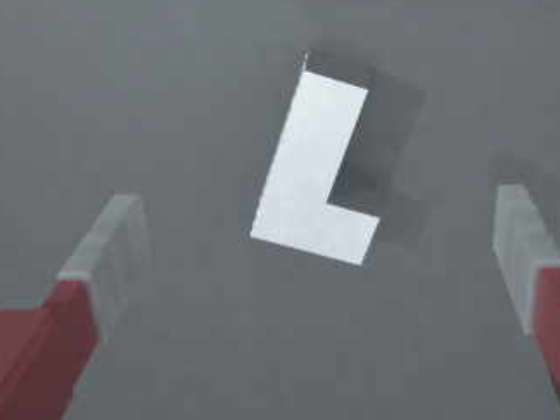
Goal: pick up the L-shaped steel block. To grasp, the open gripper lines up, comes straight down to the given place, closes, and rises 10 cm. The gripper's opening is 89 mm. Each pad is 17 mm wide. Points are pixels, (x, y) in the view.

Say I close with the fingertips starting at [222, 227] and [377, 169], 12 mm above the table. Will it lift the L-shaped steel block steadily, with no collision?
Yes
